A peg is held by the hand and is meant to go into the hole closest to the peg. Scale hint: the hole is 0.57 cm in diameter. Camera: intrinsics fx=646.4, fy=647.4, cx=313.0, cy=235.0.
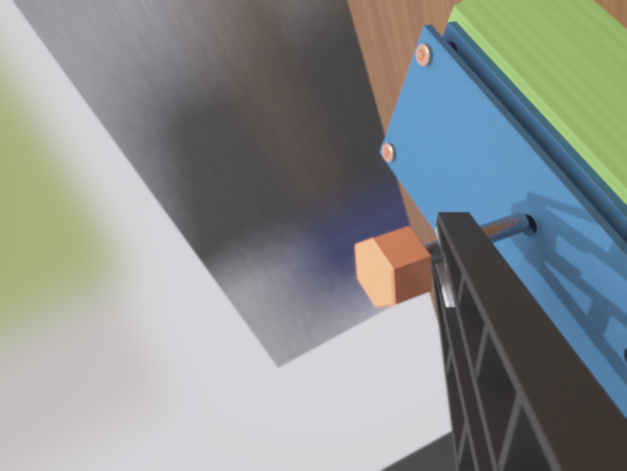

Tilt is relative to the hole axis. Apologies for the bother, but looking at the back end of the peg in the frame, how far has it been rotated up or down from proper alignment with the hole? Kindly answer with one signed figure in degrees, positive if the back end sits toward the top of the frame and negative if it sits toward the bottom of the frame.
-2.3°
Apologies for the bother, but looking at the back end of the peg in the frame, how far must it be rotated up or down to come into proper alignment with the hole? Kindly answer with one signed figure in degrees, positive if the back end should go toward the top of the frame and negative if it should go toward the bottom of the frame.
+2.3°
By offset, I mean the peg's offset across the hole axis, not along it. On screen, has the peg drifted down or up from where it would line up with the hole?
Up
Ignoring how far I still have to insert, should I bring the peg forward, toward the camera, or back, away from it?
I should bring it back.
